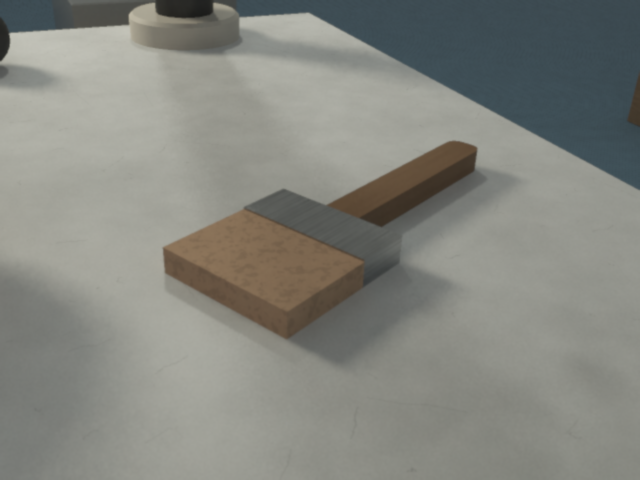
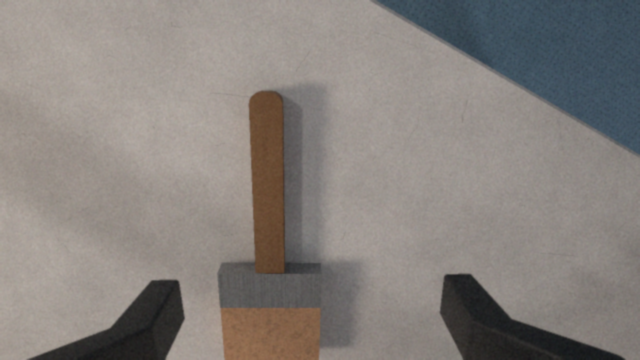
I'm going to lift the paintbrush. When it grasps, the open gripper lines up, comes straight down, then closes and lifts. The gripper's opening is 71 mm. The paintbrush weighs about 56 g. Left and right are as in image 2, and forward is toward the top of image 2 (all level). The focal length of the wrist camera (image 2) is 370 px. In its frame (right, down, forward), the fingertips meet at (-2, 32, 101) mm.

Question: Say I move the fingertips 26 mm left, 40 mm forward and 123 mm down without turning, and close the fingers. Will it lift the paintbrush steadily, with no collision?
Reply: Yes.

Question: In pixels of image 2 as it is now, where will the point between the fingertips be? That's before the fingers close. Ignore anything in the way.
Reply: (263, 98)

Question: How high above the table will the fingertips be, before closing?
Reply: 6 mm
